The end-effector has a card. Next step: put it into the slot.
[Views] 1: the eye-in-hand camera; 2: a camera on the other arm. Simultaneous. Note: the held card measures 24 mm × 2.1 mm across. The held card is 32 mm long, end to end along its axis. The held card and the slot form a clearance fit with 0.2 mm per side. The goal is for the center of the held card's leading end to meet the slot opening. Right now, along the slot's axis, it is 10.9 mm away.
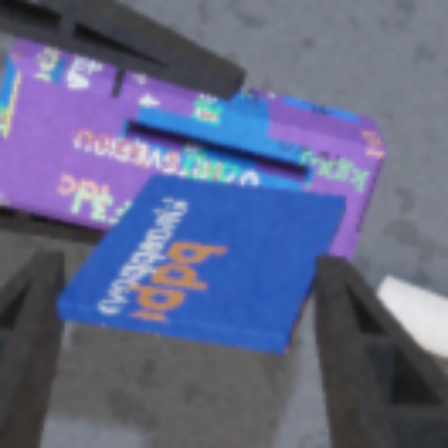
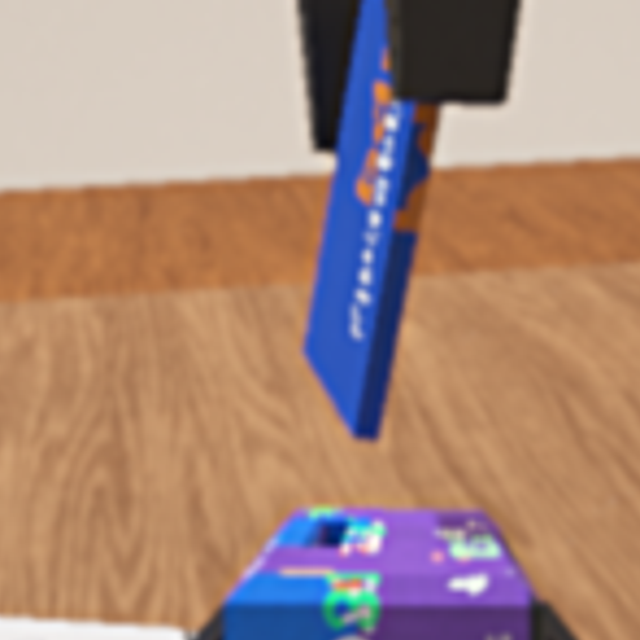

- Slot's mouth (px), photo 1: [217, 153]
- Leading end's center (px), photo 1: [248, 191]
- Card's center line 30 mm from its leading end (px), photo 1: [174, 318]
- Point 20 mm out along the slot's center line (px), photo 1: [218, 208]
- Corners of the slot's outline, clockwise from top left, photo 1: [128, 121], [311, 168], [305, 185], [123, 139]
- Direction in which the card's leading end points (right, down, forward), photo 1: [0.29, -0.44, 0.85]
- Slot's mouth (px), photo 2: [331, 530]
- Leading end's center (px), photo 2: [337, 395]
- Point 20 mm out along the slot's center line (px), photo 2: [333, 282]
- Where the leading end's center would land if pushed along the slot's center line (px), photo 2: [336, 526]
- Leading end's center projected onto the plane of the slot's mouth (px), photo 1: [245, 162]

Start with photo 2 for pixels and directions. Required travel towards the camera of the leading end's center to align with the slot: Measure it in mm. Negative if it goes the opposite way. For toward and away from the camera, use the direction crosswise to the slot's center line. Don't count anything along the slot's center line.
3.8

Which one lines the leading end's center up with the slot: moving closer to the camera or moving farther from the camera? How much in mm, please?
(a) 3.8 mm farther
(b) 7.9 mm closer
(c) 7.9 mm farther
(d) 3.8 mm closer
d

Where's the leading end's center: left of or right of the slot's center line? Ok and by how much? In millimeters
Right, 0.4 mm

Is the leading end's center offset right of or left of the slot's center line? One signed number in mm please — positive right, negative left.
0.4

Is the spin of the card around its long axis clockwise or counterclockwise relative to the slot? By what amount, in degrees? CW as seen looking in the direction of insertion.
Counterclockwise, 14.3 degrees

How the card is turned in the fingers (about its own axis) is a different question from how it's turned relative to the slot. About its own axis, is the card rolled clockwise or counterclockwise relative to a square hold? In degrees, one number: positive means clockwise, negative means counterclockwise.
-0.9

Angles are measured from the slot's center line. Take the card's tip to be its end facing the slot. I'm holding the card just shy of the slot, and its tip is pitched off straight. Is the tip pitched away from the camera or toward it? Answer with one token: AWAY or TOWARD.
AWAY

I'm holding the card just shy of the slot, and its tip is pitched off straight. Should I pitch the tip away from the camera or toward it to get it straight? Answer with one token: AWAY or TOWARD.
TOWARD

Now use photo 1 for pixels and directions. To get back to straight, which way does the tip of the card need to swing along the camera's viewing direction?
Away from the camera

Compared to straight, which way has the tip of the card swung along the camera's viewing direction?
Toward the camera
